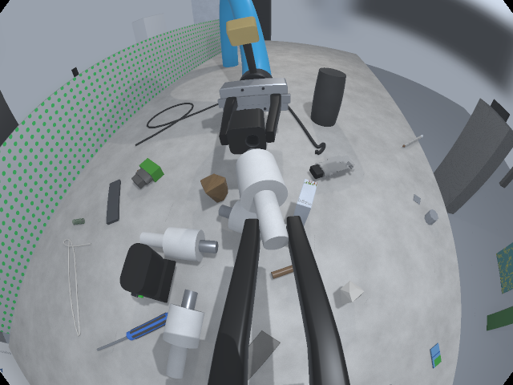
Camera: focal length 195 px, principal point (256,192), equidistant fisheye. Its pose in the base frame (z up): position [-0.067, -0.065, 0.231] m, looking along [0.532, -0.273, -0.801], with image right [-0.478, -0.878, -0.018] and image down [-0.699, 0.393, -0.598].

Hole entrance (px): (252,141)
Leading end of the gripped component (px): (252,153)
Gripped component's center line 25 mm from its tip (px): (256,169)
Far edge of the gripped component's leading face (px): (252,159)
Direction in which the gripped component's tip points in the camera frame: [-0.17, -0.71, 0.68]
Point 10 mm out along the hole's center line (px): (252,146)
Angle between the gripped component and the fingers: 12.1°
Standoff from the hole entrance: 2.18 cm
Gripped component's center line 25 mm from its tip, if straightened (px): (252,170)
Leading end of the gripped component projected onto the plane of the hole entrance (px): (252,142)
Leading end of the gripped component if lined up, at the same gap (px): (252,152)
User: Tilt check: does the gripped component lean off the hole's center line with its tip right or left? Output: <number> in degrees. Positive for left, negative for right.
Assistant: 9.7
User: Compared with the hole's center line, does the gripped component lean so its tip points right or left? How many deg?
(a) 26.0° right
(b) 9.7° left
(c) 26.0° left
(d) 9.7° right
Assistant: b
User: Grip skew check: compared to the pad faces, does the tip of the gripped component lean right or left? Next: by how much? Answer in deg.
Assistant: 10.0° left
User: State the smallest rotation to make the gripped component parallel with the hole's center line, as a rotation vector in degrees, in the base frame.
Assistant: [-2, -1, -10]
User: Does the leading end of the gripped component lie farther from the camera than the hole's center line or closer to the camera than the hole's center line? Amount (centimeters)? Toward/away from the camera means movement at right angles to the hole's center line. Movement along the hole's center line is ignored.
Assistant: 0.18 cm farther
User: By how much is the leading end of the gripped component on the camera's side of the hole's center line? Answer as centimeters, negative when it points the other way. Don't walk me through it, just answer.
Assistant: -0.18
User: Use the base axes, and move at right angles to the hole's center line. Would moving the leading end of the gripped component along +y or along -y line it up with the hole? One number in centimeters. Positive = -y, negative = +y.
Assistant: -0.01
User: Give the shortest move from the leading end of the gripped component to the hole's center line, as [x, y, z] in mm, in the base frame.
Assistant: [0.2, 0.1, 1.8]
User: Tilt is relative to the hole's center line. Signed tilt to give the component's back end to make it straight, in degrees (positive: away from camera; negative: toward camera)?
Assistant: +2.4°
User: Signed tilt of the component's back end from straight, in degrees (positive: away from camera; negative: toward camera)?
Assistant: -2.4°
